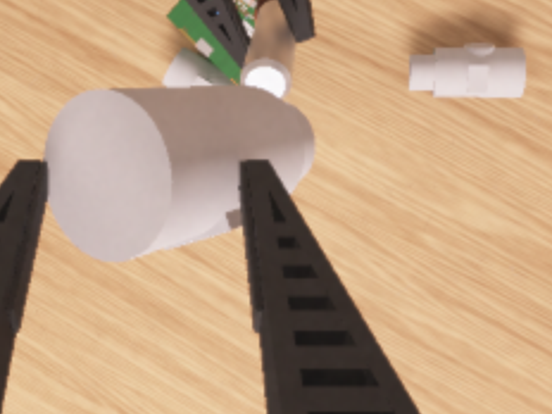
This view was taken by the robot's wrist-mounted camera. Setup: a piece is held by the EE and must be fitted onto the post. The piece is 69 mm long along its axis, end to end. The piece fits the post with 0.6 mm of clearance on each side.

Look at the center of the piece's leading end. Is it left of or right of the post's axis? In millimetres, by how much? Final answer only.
right, 5.6 mm
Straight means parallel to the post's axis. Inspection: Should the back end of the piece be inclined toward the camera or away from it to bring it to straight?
The back end should be inclined 21° away from the camera.
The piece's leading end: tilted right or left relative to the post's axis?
right
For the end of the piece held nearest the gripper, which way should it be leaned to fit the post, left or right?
right
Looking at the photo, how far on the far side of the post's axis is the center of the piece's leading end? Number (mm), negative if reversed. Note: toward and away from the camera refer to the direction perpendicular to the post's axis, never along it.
3.5
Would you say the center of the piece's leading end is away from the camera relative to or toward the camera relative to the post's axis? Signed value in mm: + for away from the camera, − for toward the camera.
3.5
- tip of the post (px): (265, 85)
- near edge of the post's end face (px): (267, 67)
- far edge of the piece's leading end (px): (260, 183)
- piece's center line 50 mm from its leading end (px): (164, 164)
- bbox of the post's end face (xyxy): [245, 67, 284, 102]
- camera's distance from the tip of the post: 20.3 cm
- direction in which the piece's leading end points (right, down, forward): [0.59, -0.06, 0.80]
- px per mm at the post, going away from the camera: 2.9
